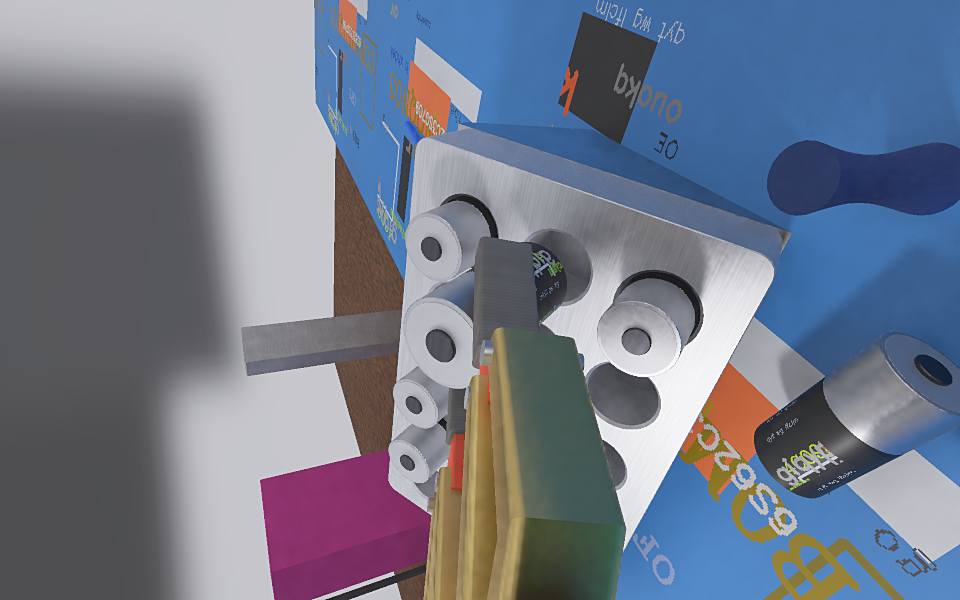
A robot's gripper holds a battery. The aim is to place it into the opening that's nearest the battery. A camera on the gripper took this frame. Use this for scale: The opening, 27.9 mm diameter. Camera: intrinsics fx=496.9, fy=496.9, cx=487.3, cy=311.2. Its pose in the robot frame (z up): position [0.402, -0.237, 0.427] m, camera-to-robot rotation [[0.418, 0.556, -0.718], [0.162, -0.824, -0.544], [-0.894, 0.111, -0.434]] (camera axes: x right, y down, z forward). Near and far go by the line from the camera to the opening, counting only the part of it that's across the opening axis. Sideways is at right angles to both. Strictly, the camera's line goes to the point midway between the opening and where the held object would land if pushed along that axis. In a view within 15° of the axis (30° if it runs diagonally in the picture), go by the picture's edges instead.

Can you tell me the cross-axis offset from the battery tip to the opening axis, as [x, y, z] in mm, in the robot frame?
[-0.5, -4.3, 0.3]
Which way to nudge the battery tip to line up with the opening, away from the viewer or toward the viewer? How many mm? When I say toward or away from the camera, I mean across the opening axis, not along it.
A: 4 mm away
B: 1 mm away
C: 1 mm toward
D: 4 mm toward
A
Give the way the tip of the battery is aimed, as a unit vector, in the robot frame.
[-0.54, -0.01, -0.84]
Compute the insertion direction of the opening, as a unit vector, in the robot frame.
[-0.55, 0.00, -0.84]
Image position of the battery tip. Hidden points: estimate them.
(531, 279)
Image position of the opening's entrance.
(553, 268)
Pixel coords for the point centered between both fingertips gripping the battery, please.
(487, 298)
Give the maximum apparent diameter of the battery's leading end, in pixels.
78 px
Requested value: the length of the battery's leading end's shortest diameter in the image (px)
65 px
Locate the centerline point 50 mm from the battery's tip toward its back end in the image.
(442, 344)
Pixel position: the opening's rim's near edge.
(580, 247)
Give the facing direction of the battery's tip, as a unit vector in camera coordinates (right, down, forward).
[0.52, -0.38, 0.76]
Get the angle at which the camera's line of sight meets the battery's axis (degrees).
34°
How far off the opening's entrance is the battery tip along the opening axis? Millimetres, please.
21 mm
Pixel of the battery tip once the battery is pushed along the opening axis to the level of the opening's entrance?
(557, 258)
